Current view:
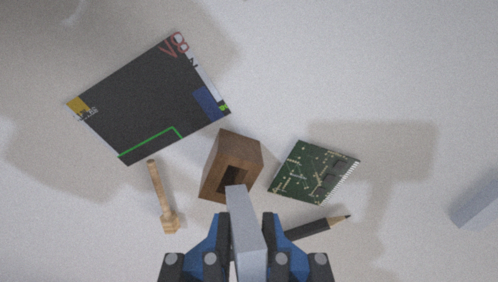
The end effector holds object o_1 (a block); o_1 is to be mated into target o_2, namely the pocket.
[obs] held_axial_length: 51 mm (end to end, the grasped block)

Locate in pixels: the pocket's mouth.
[231, 181]

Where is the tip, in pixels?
[235, 200]

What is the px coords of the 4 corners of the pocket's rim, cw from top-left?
[228, 164], [248, 170], [234, 197], [215, 192]

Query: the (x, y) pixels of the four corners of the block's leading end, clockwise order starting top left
[226, 186], [243, 184], [244, 214], [228, 216]

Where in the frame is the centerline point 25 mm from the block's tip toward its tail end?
[242, 229]

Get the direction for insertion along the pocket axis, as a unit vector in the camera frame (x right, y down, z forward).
[-0.04, -0.54, 0.84]

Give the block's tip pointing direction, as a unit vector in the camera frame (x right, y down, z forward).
[-0.17, -0.31, 0.93]

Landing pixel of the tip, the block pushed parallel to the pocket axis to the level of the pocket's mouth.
[235, 189]

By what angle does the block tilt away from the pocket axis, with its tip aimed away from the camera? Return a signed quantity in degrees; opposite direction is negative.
14

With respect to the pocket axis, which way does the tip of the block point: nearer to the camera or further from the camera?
further

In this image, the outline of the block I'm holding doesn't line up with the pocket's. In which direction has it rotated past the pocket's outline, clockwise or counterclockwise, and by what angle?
Counterclockwise, 23°.

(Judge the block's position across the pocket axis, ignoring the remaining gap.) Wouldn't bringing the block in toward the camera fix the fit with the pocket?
Yes

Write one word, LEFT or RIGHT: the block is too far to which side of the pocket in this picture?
RIGHT

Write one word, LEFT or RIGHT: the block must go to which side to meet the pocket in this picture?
LEFT

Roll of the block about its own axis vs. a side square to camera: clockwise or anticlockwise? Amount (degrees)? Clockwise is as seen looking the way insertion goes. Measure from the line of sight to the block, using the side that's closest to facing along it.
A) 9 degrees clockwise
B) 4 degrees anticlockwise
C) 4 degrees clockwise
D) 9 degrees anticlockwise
A

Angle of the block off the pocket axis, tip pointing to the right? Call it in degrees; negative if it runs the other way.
-7
